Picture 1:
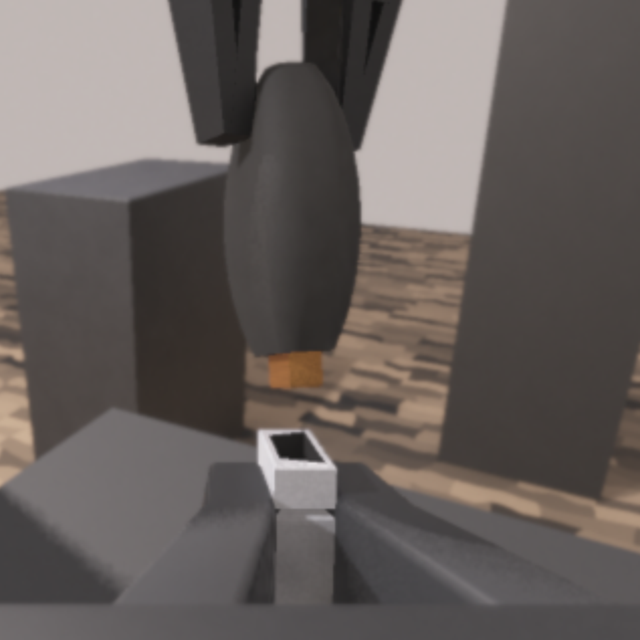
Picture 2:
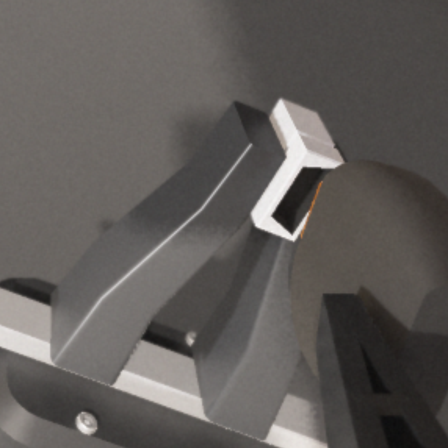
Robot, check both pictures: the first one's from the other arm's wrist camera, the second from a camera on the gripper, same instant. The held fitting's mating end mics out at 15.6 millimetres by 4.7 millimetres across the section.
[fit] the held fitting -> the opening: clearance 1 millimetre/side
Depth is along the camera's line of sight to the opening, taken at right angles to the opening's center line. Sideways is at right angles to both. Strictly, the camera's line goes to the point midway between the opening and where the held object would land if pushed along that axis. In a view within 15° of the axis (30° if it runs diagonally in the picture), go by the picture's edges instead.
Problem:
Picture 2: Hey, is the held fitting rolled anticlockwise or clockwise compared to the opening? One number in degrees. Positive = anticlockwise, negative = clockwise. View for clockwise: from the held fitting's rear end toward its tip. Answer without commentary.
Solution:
7.7

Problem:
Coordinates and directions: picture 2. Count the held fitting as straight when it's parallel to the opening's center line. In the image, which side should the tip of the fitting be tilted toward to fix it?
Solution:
Right

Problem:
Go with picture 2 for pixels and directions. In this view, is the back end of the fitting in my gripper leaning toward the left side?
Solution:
No

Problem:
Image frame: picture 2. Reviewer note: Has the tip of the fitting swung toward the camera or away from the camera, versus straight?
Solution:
The tip has swung 9.1° away from the camera.

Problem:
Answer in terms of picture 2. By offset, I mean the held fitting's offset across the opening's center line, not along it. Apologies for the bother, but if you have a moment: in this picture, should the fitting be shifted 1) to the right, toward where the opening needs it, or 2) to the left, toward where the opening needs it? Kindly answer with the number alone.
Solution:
2

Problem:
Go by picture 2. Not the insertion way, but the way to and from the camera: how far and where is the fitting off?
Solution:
1.8 mm too close to the camera

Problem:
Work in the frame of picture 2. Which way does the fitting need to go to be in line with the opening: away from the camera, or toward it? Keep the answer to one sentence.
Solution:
It needs to go away from the camera.
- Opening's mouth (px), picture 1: (294, 446)
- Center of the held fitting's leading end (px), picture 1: (293, 387)
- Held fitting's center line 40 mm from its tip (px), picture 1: (279, 146)
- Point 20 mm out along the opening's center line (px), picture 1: (297, 322)
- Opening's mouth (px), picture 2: (300, 197)
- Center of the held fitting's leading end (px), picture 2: (321, 211)
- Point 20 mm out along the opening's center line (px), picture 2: (327, 258)
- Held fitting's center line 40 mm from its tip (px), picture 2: (404, 320)
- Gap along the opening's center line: 9.0 mm
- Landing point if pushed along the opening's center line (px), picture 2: (309, 186)
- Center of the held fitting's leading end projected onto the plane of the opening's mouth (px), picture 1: (292, 440)

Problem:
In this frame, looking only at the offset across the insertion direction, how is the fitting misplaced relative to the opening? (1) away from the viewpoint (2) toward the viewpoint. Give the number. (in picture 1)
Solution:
1
